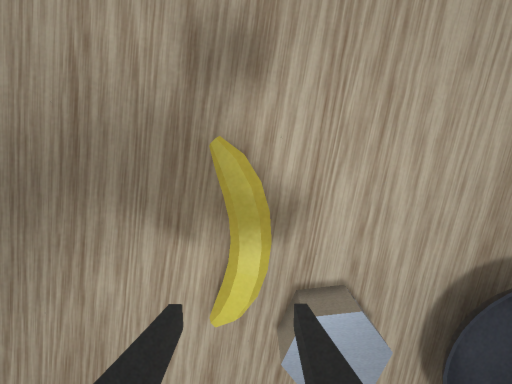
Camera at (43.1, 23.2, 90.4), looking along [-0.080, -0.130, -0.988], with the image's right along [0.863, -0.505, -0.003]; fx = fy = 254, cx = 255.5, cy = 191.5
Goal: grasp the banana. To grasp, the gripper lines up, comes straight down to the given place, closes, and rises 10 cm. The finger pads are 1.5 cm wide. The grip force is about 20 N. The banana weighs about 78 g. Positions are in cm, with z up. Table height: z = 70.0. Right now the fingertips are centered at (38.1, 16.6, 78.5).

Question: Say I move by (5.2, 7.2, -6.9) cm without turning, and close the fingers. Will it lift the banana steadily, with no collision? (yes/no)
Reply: no

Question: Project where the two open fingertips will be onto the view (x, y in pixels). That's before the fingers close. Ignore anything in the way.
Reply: (216, 144) and (295, 144)

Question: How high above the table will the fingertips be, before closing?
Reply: 1.6 cm
